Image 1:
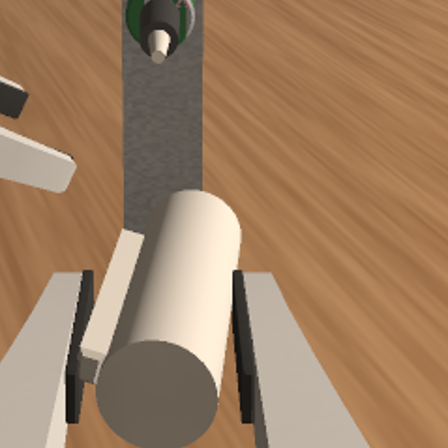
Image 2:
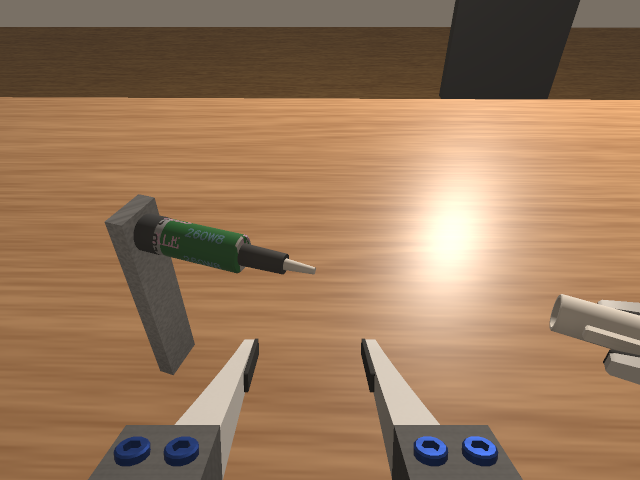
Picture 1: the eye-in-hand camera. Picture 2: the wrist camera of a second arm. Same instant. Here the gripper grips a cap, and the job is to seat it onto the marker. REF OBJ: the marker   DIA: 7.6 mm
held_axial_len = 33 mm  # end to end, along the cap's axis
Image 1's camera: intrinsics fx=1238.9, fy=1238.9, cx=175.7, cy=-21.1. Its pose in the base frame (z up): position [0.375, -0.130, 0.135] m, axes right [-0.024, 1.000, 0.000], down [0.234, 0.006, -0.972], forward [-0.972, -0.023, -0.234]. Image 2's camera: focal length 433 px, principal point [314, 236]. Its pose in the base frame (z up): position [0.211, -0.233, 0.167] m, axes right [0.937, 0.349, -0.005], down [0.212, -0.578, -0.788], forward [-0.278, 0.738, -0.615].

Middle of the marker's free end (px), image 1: [158, 57]
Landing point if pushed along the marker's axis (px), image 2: [319, 259]
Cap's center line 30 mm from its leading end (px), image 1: [160, 377]
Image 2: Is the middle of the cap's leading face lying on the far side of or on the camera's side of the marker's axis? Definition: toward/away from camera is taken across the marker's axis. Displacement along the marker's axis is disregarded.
Far side
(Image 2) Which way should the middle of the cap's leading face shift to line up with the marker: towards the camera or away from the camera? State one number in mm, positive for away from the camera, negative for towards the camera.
-3
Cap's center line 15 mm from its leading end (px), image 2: [615, 329]
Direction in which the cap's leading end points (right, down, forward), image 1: [0.11, -0.23, 0.97]
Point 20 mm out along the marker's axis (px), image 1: [156, 95]
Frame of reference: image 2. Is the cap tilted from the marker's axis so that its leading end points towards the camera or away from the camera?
Away
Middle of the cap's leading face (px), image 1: [193, 233]
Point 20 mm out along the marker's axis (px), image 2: [376, 285]
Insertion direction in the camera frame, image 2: [-0.94, -0.20, 0.26]
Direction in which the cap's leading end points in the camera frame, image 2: [-0.90, -0.26, 0.34]
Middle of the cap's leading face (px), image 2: [555, 312]
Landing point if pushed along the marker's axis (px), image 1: [187, 52]
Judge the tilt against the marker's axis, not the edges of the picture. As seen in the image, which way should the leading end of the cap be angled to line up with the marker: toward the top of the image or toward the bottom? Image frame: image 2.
bottom
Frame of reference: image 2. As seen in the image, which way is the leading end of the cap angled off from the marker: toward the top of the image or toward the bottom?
top
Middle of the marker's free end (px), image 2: [314, 271]
